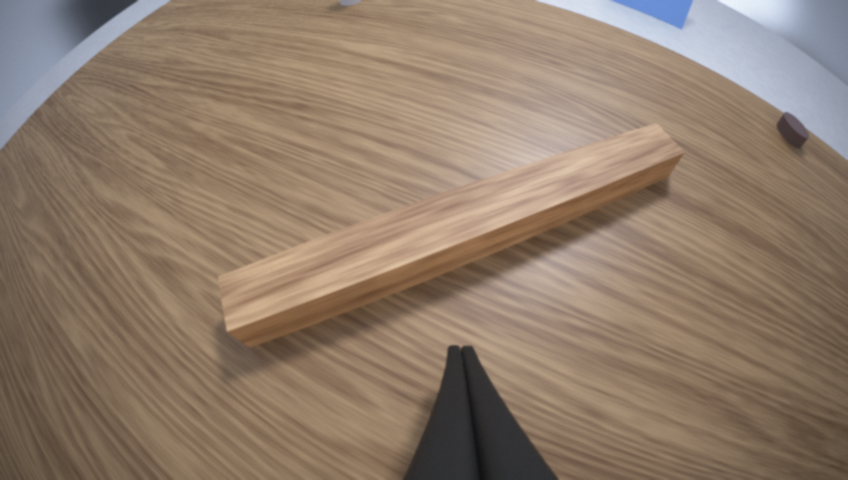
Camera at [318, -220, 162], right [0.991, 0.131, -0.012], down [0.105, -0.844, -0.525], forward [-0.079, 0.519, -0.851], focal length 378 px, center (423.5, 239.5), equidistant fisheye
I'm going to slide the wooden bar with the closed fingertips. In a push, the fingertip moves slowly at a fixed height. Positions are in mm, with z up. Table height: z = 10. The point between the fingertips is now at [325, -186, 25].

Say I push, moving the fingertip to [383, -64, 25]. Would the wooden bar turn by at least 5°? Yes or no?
Yes
